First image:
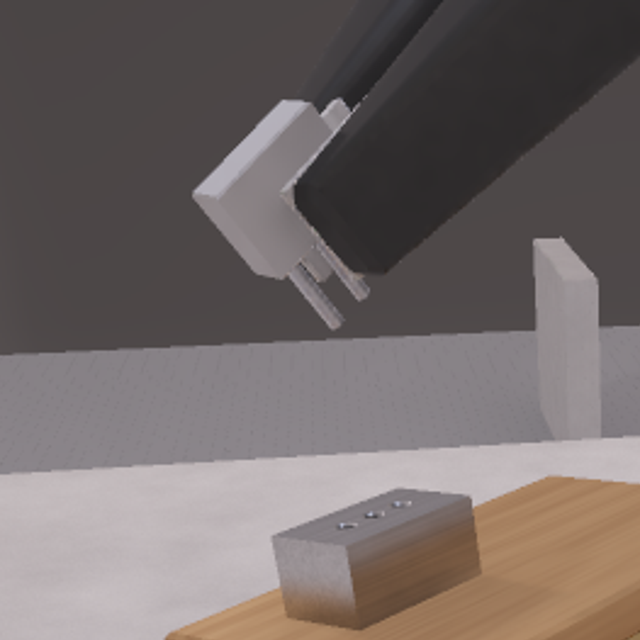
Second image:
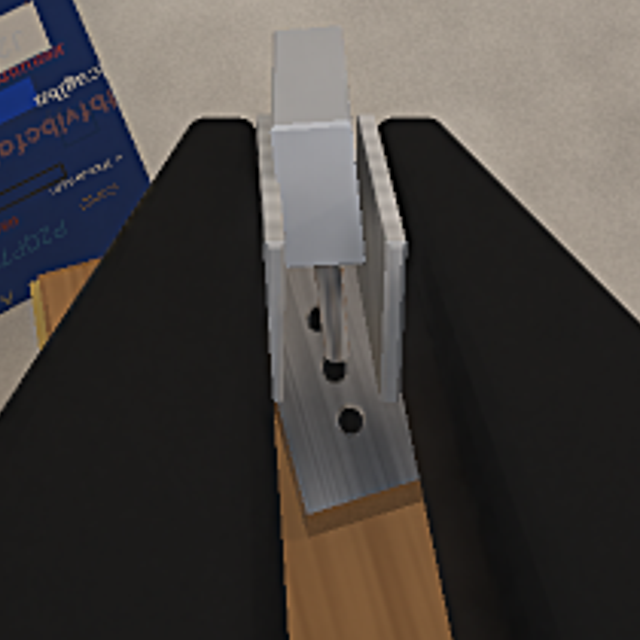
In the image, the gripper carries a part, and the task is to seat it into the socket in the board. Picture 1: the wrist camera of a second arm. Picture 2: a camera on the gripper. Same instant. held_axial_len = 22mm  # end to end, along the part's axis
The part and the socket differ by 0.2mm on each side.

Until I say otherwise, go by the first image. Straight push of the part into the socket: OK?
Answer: No. Swing the part's tail end 27° right and 22° away from the camera, pivoting on its tip. Twist it 15° counterclockwise, as seen from its tail end. Move the part 3.2 mm left and 1.1 mm towards the camera. Then slide it straight in.

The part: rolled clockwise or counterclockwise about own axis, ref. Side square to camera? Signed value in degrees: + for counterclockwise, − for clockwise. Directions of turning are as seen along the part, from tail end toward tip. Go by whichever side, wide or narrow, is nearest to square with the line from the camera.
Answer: +21
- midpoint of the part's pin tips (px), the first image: (363, 294)
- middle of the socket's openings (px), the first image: (373, 515)
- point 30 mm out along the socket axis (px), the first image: (334, 278)
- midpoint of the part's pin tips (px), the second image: (334, 310)
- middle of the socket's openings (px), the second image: (334, 367)
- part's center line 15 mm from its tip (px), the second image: (317, 152)
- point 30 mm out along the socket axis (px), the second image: (339, 259)
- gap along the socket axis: 27.5 mm
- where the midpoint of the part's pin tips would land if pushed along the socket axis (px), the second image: (331, 403)
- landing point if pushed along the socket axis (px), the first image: (397, 509)
